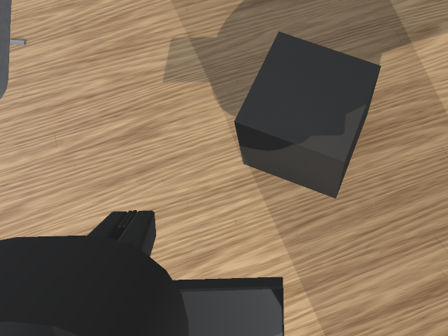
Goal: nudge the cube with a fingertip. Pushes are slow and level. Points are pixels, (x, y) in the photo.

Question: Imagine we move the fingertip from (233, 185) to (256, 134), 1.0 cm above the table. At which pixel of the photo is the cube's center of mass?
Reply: (308, 117)

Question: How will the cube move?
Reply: It slides, and turns clockwise by about 20° (seen from above).
